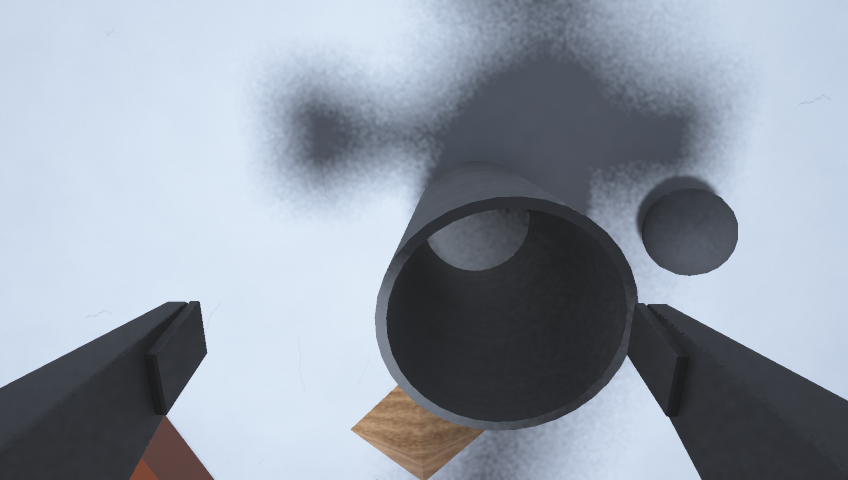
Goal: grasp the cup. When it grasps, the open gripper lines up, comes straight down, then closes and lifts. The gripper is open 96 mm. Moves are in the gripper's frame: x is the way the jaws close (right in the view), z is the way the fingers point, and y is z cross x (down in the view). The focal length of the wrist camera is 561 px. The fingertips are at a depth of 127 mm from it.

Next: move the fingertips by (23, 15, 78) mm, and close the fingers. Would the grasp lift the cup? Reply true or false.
true

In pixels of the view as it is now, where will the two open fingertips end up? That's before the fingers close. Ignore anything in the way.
(351, 258) and (613, 259)

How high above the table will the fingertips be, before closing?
62 mm

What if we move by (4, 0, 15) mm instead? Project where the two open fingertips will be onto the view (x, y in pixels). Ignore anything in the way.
(240, 297) and (624, 299)

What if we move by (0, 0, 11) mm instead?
(220, 304) and (614, 306)

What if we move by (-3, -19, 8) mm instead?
(193, 235) and (617, 238)

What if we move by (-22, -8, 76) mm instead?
(216, 198) and (493, 200)

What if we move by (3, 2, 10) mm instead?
(234, 313) and (628, 315)
